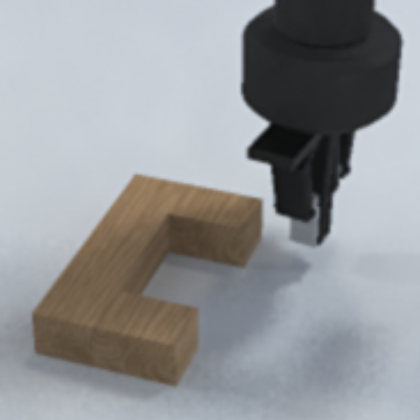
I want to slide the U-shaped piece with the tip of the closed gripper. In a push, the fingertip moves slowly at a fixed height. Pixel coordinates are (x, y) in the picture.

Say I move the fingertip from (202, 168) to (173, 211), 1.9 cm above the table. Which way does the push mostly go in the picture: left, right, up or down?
down

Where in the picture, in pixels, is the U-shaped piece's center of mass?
(141, 269)

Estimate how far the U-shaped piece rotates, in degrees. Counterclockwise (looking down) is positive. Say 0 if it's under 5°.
0
